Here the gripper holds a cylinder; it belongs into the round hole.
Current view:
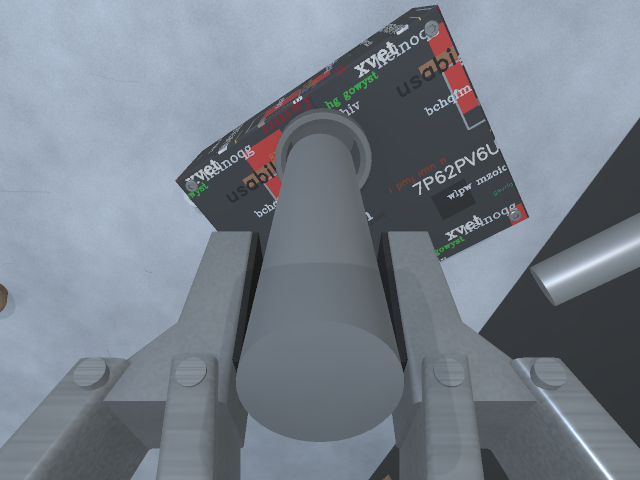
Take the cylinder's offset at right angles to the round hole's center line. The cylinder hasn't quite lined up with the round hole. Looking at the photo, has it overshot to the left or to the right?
It has overshot to the left.

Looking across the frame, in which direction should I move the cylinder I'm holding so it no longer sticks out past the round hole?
To the right.

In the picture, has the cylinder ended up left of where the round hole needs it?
Yes
